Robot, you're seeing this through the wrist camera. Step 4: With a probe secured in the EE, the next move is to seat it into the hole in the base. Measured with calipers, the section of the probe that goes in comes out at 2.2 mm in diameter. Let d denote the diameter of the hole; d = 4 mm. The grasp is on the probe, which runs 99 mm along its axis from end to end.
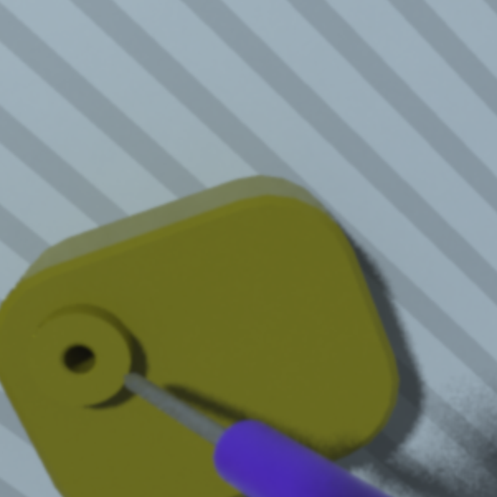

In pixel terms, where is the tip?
(125, 376)
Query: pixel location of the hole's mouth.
(79, 360)
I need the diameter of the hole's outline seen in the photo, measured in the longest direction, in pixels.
33 px
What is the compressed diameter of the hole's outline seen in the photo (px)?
29 px
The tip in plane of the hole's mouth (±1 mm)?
No
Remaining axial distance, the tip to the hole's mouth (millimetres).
6.9 mm
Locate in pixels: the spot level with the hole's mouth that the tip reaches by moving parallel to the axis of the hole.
(128, 363)
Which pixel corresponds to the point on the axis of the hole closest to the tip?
(74, 373)
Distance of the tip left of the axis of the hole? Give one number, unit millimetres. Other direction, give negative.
-6.0
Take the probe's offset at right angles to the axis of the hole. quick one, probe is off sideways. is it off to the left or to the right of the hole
to the right
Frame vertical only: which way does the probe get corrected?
Toward the top
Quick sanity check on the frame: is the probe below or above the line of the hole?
Below
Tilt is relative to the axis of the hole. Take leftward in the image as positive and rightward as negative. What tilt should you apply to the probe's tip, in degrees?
-21°
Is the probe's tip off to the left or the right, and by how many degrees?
The left, 21°
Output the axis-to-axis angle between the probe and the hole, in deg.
21 degrees
